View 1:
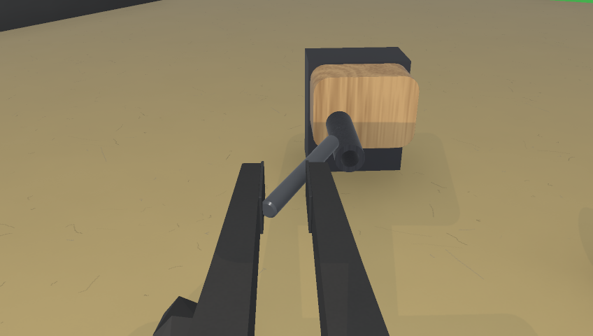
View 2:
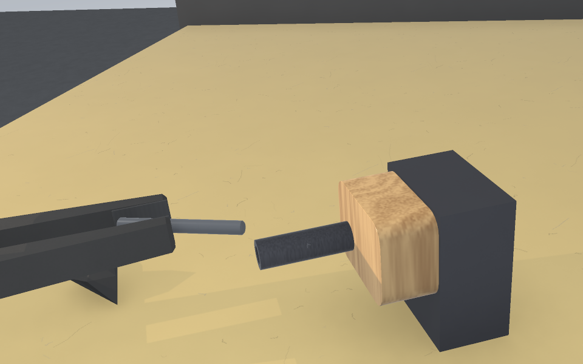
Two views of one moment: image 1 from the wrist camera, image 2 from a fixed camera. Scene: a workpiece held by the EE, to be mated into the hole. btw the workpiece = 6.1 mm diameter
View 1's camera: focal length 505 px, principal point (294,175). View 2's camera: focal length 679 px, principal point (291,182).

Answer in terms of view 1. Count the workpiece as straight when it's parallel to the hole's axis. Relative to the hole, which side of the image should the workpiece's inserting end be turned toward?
Left

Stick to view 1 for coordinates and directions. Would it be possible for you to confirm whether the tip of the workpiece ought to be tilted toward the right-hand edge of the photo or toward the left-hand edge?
It ought to be tilted toward the left-hand edge.
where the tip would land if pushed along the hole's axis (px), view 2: (251,226)
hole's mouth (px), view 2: (257,254)
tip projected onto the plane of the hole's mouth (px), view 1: (331,138)
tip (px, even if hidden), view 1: (332,141)
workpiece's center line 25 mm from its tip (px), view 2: (188,226)
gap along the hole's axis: 3.2 mm
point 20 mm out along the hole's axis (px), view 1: (357,181)
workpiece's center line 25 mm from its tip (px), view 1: (308,167)
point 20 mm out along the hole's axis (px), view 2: (209,264)

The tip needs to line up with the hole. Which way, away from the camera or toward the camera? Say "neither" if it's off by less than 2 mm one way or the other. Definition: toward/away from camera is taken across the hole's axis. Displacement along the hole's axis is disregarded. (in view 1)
away
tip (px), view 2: (243,227)
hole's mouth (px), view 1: (350,158)

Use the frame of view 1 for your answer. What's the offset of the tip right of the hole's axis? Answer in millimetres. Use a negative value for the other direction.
-4.9
